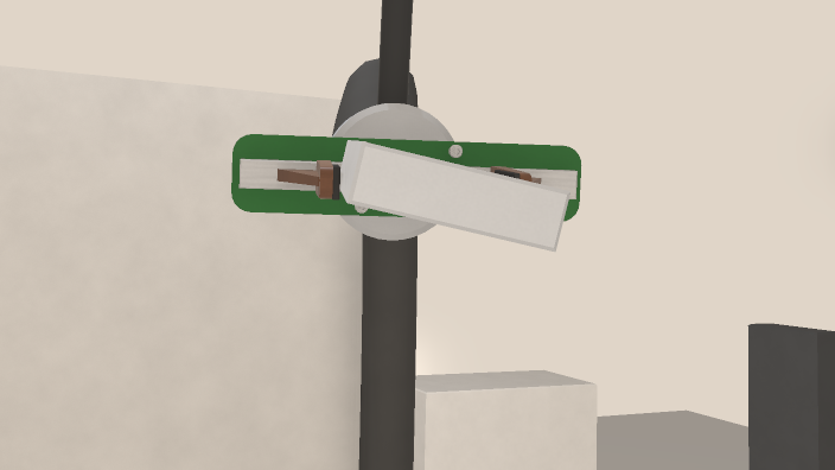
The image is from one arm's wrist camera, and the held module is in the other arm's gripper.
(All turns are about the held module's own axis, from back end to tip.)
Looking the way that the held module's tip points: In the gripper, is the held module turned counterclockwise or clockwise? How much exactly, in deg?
11° counterclockwise
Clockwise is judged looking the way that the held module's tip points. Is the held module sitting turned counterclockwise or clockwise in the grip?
counterclockwise
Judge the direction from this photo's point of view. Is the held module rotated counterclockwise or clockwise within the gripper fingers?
clockwise
